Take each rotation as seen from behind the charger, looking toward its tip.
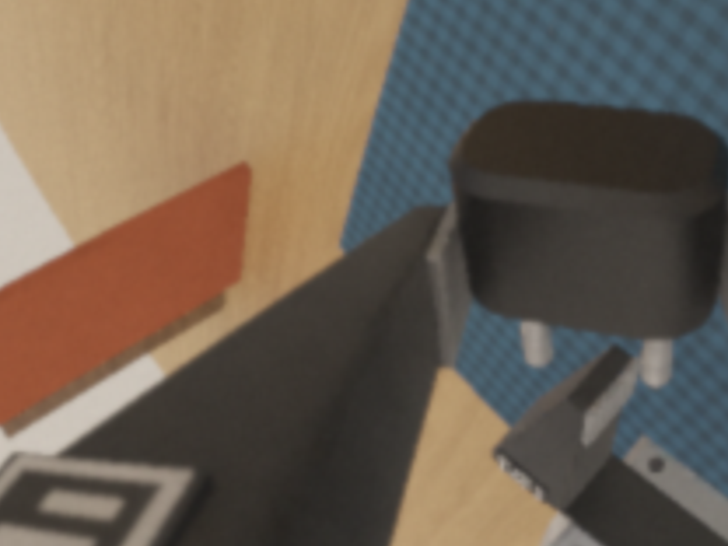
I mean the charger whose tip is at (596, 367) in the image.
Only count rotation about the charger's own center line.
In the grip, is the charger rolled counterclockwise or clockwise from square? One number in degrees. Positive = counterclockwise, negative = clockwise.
-15

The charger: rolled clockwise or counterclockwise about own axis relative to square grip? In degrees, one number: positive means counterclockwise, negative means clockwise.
-15
